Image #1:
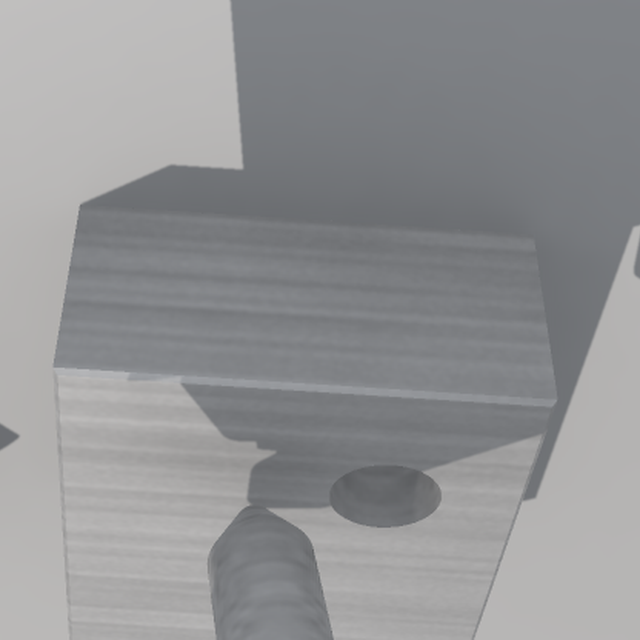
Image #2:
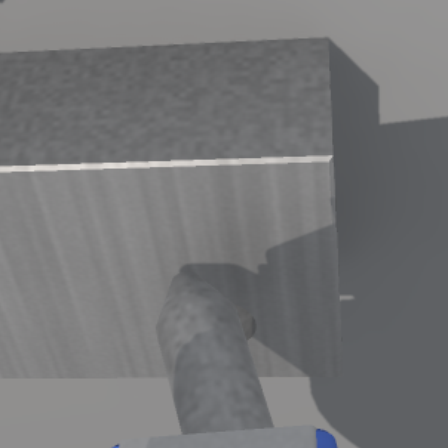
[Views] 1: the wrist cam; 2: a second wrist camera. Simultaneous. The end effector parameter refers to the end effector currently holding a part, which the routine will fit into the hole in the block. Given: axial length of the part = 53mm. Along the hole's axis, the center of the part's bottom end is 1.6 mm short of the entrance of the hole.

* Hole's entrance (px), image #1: (385, 497)
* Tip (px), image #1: (253, 517)
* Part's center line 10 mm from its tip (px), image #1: (267, 596)
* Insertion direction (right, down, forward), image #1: [0.04, -0.70, 0.71]
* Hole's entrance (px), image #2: (215, 324)
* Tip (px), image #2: (184, 278)
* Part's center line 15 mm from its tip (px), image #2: (218, 396)
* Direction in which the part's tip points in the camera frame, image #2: [-0.25, -0.73, 0.64]
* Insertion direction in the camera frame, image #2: [0.07, -0.68, 0.73]
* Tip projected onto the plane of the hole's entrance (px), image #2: (185, 267)
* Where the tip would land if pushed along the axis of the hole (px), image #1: (253, 502)

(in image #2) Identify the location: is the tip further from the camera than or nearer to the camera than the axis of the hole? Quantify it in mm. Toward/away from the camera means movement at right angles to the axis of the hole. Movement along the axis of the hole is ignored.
Nearer, 11.3 mm

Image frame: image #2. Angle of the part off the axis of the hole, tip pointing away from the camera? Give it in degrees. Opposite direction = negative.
-5

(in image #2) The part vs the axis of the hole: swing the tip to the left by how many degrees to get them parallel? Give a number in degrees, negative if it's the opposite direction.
-18

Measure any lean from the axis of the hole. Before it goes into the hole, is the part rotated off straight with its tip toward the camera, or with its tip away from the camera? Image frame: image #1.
It's rotated with its tip away from the camera.
